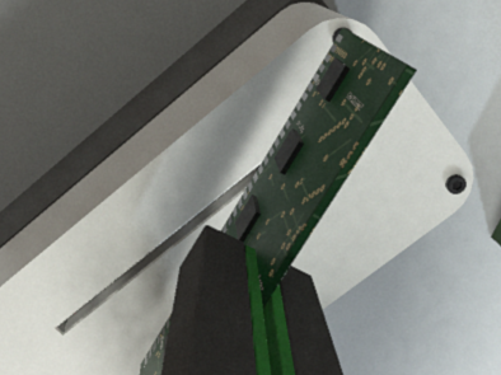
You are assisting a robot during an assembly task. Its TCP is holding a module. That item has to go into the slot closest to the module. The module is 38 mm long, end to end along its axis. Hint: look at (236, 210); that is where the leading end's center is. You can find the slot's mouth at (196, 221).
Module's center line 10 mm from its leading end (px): (240, 231)
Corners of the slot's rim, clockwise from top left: (61, 324), (339, 101), (345, 108), (67, 329)
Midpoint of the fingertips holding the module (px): (245, 272)
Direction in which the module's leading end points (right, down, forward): [-0.03, -0.32, 0.95]
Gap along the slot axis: 9.9 mm
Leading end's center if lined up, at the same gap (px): (197, 240)
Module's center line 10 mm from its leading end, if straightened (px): (240, 231)
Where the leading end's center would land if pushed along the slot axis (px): (233, 193)
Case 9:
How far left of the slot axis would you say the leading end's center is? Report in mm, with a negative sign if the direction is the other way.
-8.4
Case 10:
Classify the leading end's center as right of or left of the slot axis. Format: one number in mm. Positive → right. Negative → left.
8.4
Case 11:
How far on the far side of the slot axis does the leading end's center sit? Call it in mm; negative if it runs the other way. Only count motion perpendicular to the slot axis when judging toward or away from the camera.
-5.5
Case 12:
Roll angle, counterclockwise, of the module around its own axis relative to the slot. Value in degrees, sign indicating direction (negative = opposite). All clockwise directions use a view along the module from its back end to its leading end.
21
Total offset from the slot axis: 10.1 mm
